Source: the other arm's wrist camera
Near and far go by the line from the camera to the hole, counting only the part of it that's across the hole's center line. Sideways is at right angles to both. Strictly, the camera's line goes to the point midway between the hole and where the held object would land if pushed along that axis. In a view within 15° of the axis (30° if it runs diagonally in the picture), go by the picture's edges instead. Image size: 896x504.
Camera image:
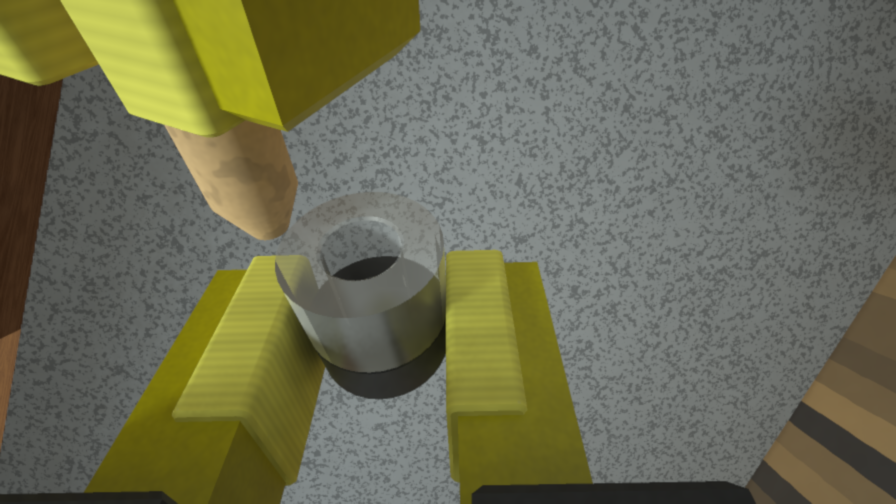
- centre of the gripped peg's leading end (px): (270, 227)
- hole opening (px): (360, 246)
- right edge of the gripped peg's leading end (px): (288, 221)
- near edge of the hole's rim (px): (374, 274)
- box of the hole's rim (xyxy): [319, 218, 400, 278]
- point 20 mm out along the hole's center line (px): (320, 103)
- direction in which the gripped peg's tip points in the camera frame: [0.01, 0.69, 0.72]
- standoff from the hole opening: 2 mm
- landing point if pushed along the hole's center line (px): (275, 237)
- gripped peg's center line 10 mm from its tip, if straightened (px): (239, 164)

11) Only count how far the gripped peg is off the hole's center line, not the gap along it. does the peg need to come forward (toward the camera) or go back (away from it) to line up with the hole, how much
forward, 7 mm

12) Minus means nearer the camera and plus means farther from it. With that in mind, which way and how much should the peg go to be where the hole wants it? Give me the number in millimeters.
-7 mm

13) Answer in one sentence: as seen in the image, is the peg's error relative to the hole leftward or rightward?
Its error is leftward.

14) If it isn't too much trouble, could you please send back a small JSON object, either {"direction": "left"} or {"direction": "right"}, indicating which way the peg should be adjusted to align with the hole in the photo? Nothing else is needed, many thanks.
{"direction": "right"}

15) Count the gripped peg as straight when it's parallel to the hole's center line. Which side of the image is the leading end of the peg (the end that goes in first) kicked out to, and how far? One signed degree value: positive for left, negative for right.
2°

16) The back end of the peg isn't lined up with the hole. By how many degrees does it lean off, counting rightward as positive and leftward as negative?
+2°
